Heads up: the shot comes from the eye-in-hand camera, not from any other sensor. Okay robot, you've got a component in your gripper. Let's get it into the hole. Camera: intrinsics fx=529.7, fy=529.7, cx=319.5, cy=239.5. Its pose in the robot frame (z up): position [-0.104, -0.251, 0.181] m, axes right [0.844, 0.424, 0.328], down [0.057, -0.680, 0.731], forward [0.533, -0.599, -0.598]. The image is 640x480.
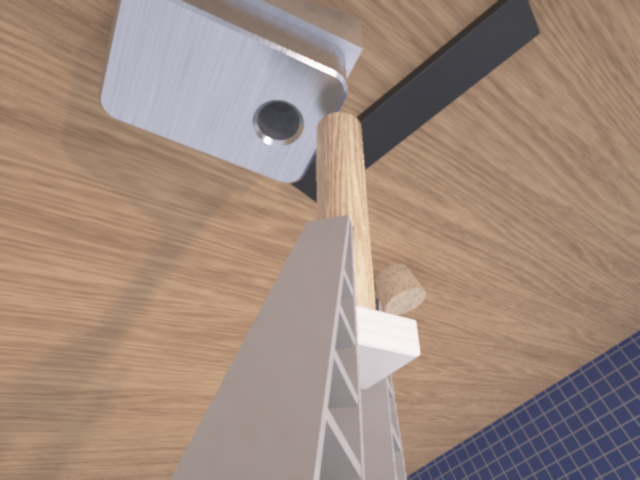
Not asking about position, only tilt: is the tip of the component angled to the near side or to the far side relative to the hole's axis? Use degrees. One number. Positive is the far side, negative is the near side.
-13
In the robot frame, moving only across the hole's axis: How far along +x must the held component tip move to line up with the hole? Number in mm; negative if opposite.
-15
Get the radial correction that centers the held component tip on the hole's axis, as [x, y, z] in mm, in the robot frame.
[-15.2, -11.4, -6.0]
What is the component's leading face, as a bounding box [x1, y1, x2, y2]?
[316, 112, 360, 145]
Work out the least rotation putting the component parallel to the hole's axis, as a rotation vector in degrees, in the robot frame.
[-10, -6, -4]
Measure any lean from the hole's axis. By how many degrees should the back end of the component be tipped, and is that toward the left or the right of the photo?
2°, toward the left.
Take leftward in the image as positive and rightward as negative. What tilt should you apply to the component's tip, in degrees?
-2°
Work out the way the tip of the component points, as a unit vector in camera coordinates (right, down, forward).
[-0.01, -0.81, 0.59]
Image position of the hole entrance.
(278, 123)
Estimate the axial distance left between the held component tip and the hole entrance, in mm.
10
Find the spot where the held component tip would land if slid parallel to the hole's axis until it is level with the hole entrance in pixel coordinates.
(338, 114)
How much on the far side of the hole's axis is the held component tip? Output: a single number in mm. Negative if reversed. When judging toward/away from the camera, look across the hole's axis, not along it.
-4
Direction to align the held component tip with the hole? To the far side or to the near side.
far side
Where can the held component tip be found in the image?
(338, 129)
